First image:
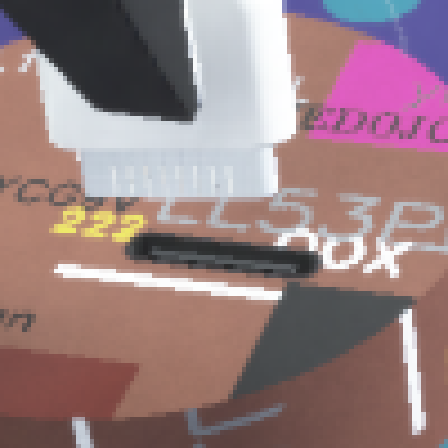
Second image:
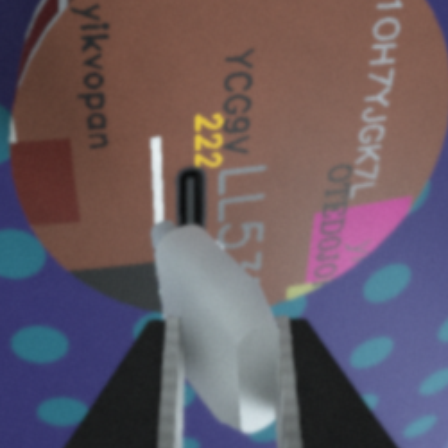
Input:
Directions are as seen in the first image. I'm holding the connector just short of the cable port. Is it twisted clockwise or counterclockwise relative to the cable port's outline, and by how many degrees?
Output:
Counterclockwise, 2.3 degrees.
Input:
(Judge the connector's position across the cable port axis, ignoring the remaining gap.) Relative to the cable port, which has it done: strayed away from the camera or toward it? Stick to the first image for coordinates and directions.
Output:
toward
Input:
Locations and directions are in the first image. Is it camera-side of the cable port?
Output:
Yes.
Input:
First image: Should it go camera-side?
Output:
No.
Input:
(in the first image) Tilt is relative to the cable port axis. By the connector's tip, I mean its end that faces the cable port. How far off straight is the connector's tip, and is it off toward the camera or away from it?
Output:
17.2°, toward the camera
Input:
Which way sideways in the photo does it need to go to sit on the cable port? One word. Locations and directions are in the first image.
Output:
right
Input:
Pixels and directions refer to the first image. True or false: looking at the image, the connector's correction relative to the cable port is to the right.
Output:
True
